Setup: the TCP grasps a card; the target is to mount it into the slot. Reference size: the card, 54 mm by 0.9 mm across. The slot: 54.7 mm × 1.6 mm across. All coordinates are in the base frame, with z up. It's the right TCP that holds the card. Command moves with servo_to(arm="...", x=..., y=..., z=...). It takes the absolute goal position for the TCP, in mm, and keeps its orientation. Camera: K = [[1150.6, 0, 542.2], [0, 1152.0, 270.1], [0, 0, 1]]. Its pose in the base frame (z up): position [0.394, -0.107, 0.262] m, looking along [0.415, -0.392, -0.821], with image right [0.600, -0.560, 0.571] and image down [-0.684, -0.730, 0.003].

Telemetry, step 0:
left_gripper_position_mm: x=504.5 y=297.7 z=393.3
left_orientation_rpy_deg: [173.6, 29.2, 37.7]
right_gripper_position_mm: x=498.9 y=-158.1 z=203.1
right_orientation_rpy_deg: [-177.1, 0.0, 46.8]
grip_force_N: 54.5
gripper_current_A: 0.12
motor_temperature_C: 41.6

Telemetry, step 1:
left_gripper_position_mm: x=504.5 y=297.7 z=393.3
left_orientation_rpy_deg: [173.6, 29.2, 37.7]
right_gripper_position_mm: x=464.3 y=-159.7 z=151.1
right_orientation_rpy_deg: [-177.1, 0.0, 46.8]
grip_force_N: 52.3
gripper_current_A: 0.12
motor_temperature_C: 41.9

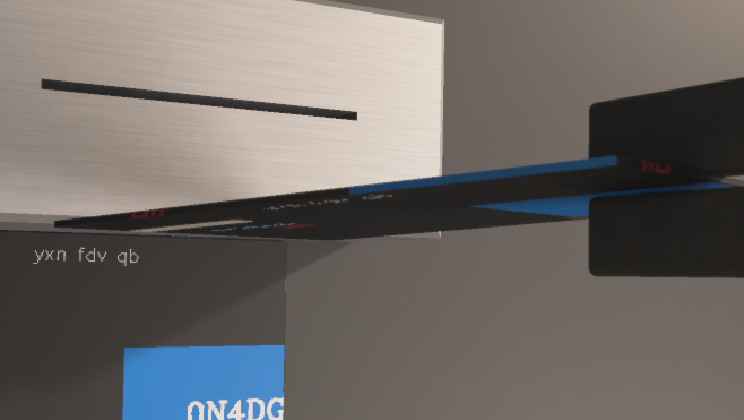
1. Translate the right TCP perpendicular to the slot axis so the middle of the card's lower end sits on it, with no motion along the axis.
servo_to(arm="right", x=485.2, y=-147.7, z=151.1)
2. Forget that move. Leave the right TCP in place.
servo_to(arm="right", x=464.3, y=-159.7, z=151.1)
